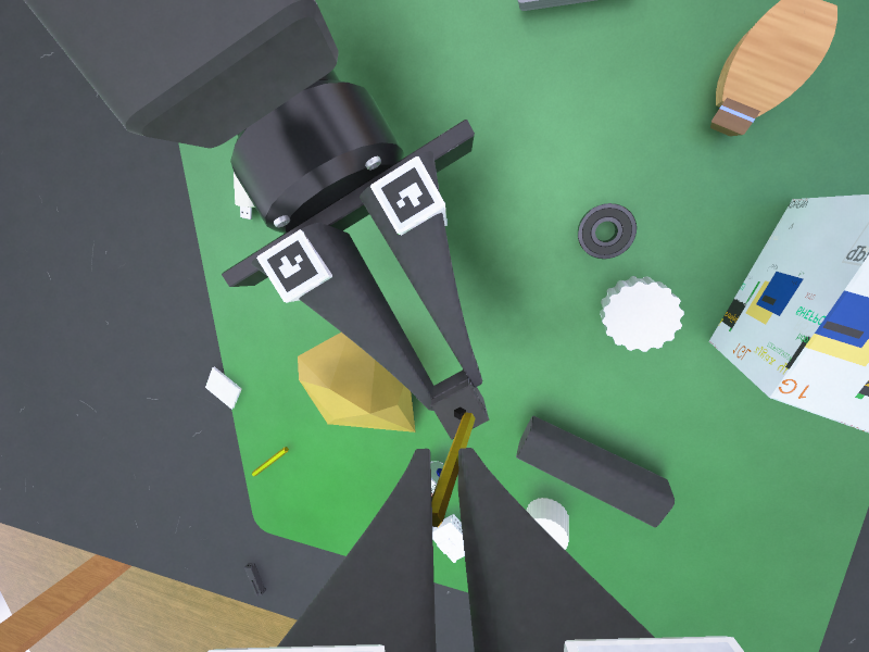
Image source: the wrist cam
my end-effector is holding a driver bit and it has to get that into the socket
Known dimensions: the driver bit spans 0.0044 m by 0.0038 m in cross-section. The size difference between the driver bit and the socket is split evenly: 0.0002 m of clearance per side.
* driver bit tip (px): (468, 417)
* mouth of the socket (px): (460, 413)
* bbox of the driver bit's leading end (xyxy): [462, 412, 475, 422]
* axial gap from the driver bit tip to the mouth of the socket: 5.1 mm
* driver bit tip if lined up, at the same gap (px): (460, 419)
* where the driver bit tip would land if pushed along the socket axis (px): (468, 411)
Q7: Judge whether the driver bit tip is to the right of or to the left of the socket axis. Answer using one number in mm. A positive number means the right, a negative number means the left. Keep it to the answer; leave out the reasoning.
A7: 2.8
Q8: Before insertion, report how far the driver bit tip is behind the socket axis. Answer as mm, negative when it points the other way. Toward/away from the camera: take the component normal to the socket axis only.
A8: -0.4
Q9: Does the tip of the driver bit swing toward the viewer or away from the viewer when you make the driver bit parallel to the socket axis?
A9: away
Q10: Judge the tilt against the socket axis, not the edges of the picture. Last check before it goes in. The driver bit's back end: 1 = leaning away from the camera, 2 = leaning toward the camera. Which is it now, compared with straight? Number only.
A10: 1
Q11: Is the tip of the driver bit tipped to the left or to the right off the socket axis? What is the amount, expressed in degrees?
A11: right, 13°
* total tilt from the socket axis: 15°
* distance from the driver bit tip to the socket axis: 2.9 mm
